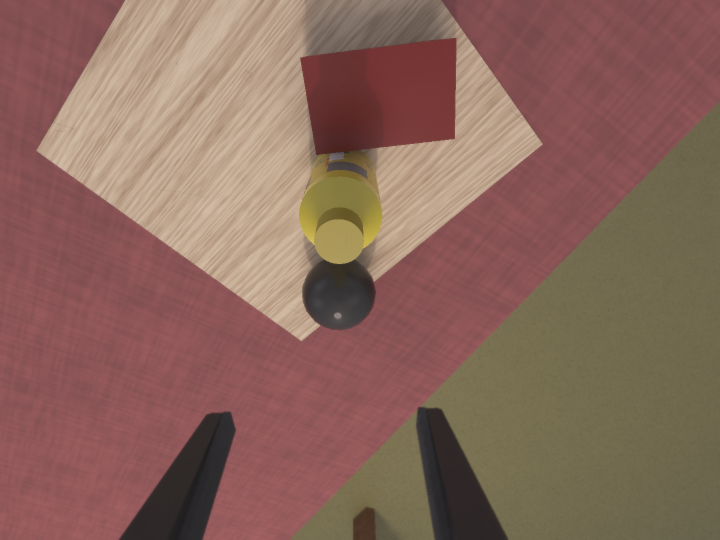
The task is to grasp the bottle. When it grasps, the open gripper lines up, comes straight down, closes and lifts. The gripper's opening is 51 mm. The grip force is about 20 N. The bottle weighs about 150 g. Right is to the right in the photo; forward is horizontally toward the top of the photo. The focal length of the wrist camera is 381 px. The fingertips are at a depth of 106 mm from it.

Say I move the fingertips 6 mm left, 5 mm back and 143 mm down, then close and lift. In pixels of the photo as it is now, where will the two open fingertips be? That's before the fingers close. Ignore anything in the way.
[289, 226] and [373, 225]

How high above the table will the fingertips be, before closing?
98 mm

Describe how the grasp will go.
It's held firmly, and lifts cleanly.
